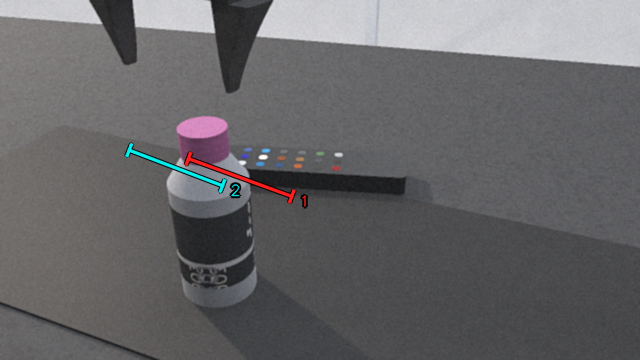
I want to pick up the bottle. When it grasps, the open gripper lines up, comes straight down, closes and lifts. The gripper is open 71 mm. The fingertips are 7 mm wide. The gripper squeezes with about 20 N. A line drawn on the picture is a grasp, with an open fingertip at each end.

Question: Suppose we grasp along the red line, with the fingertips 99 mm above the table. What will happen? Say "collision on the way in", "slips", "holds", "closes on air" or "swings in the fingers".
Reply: collision on the way in
